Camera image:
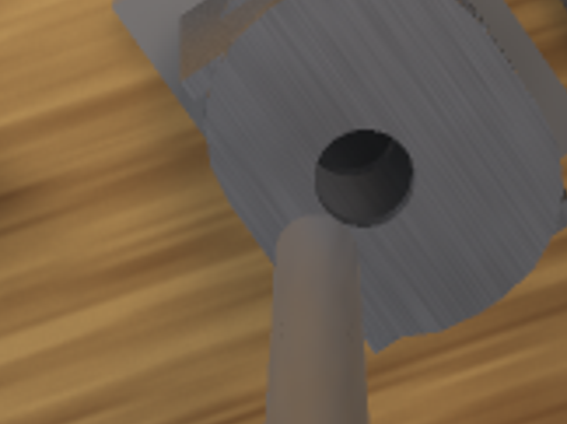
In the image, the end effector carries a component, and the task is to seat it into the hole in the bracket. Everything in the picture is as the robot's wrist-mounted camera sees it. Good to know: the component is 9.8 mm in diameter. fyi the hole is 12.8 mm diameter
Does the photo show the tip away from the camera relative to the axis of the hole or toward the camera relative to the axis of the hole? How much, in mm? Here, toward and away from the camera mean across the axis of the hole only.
0.6 mm away
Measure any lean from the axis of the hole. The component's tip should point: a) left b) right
a
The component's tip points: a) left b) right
b
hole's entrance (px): (364, 178)
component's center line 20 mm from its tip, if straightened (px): (334, 341)
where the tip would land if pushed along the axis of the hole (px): (305, 198)
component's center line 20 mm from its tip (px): (316, 340)
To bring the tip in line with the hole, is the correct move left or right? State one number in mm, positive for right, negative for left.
7.9
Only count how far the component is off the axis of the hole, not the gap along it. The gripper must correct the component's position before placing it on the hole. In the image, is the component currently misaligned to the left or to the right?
To the left
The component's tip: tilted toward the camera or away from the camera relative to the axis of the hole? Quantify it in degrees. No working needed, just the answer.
1° away
